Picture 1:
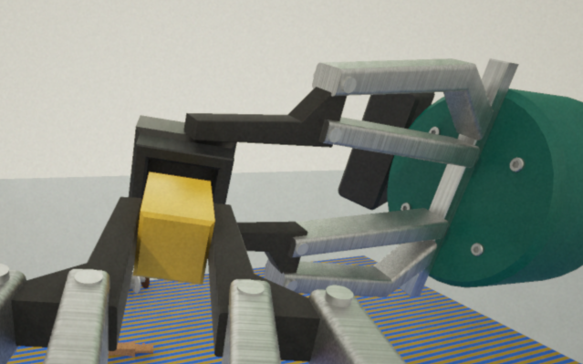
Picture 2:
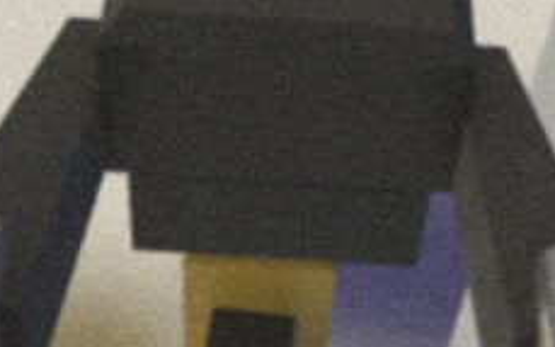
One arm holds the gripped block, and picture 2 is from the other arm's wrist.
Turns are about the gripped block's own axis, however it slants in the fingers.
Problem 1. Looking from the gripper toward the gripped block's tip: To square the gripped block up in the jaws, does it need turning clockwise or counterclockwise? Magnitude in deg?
4° counterclockwise

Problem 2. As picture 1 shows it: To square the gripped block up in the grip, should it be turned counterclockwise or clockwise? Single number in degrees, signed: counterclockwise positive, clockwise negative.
4

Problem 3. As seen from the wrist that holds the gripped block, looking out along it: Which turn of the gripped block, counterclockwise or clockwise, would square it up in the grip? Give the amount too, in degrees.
4° counterclockwise

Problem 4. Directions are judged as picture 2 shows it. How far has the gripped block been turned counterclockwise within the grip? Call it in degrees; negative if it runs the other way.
4
